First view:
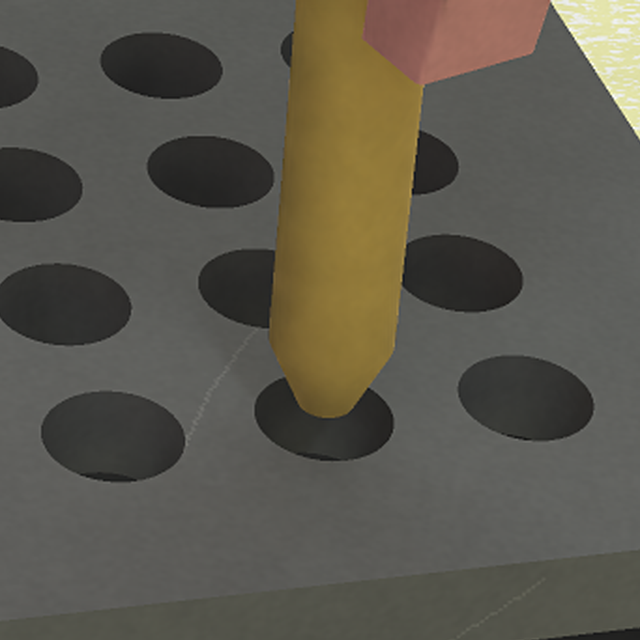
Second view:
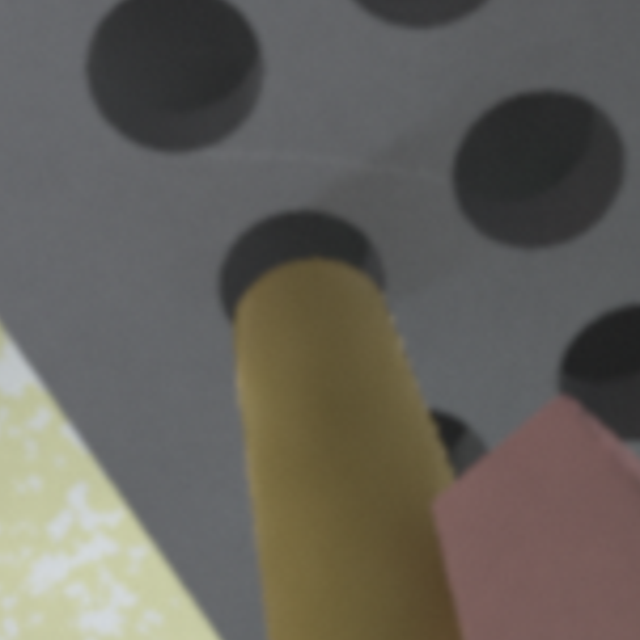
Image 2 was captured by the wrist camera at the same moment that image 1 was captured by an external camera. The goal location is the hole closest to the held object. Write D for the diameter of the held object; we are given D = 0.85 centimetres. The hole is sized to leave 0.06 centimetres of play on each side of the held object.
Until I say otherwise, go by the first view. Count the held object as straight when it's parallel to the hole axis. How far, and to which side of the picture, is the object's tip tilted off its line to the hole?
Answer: 3° to the right
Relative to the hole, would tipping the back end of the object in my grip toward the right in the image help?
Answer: Yes
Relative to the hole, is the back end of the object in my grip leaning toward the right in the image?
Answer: No
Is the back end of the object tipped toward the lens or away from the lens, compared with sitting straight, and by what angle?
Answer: Away from the lens, 3°
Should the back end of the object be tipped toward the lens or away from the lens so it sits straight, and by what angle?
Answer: Toward the lens, 3°
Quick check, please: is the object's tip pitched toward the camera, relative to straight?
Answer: Yes
